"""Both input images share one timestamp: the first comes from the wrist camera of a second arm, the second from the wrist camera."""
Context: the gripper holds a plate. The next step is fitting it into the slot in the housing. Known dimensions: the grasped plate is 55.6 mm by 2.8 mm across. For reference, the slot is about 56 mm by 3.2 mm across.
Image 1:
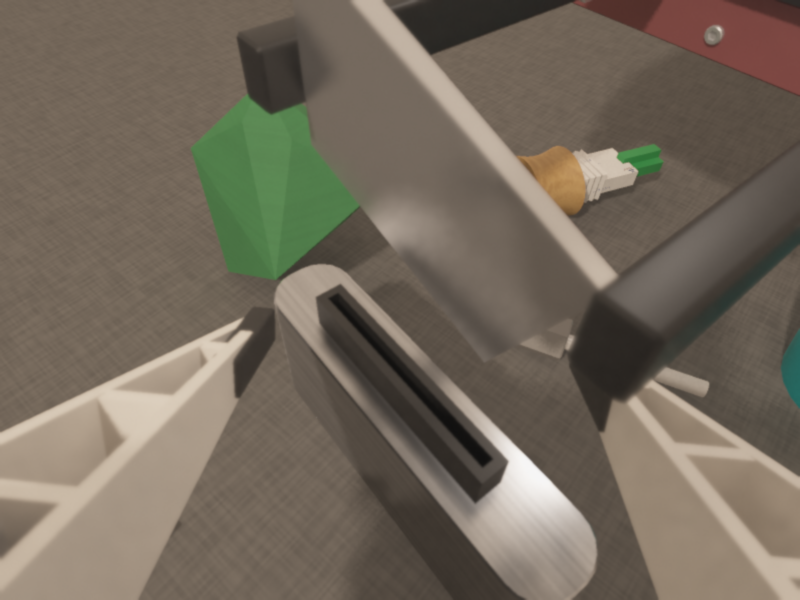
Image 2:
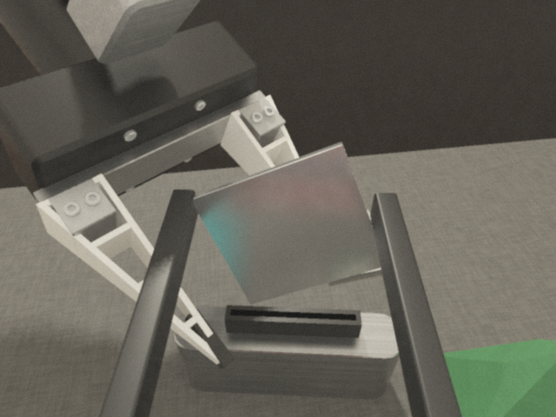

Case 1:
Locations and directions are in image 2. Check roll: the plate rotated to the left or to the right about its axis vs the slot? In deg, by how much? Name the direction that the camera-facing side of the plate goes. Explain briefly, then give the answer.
Across its leading end, its midline runs from [251, 302] to [386, 264]
Matched to the slot, that would run from [251, 301] to [386, 265]
So it's rolled about 1° to the right
=> Right, 1 degree
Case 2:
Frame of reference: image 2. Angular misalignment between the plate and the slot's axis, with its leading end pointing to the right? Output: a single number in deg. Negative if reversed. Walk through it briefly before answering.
Leading end at [315, 284]
50 mm back along its center line: [264, 173]
If it were straight, that would be at [326, 183]
The difference has a component of 64.1 px to the left
At about 3.1 px/mm, that's 64.1 / 3.1 = 20.7 mm
Its rear end leans asin(20.7 / 50) = 24° that way, so its leading end points to the right
=> 24
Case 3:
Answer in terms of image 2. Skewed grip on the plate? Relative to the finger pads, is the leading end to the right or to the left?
Right
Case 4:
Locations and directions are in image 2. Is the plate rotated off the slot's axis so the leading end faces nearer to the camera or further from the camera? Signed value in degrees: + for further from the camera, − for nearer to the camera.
-13
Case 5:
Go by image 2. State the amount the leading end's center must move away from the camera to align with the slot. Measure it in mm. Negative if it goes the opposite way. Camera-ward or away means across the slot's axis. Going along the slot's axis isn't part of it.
4.6
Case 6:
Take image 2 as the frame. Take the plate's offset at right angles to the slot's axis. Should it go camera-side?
No.
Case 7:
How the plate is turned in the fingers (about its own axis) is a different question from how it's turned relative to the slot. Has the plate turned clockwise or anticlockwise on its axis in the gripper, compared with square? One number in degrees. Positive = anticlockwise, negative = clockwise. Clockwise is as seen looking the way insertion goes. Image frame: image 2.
-3
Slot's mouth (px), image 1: [401, 369]
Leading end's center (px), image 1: [400, 245]
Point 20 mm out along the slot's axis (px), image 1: [404, 313]
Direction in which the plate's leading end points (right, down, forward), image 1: [-0.09, 0.24, 0.97]
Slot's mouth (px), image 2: [293, 314]
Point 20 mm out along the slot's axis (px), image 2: [294, 287]
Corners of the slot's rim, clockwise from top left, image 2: [230, 309], [355, 314], [356, 320], [230, 315]
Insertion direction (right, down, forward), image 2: [0.00, 0.74, 0.67]
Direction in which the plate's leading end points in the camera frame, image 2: [0.39, 0.82, 0.42]
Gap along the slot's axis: 29.3 mm
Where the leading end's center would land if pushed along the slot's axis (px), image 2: [311, 325]
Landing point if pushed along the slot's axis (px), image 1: [397, 335]
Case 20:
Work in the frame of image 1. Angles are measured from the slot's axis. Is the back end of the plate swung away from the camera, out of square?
No
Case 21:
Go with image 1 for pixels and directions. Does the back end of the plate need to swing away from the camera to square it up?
Yes
